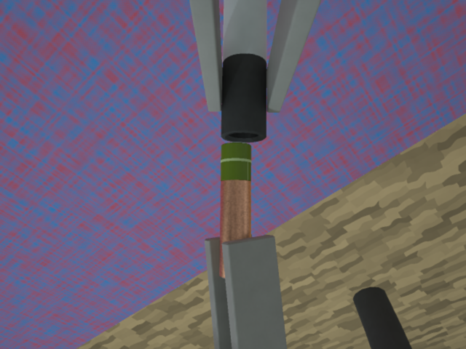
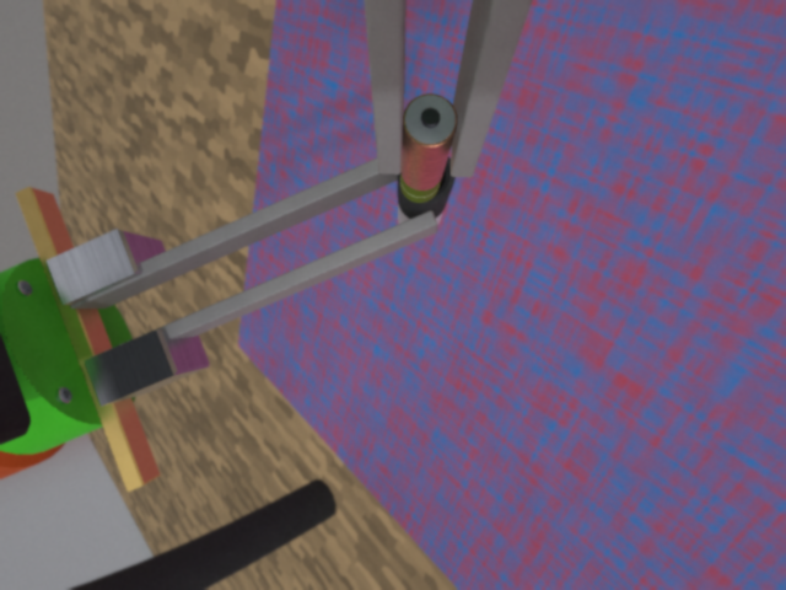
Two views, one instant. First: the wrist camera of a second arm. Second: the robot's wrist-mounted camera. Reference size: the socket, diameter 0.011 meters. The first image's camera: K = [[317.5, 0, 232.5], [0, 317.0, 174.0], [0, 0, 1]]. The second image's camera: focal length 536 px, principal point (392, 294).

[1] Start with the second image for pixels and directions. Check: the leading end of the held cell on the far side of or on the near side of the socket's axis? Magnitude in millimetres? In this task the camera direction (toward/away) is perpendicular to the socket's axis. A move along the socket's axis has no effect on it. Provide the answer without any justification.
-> near side, 4 mm
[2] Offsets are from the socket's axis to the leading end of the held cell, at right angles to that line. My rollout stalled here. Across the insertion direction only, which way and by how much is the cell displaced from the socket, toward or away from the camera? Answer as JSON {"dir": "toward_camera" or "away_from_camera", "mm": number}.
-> {"dir": "toward_camera", "mm": 4}
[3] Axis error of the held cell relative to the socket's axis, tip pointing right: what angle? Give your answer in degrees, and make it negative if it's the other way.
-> 0
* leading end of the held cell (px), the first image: (236, 145)
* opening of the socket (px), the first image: (243, 137)
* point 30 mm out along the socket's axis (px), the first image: (242, 222)
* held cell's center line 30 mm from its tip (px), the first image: (235, 233)
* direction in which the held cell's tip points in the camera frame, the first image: [0.01, -0.99, 0.12]
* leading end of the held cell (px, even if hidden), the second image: (419, 184)
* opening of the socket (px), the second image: (426, 174)
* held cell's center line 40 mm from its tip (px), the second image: (429, 127)
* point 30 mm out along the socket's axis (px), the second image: (432, 136)
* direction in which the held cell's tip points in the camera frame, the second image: [0.00, 0.07, 1.00]
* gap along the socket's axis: 3 mm
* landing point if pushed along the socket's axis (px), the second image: (419, 187)
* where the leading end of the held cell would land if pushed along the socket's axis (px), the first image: (236, 135)
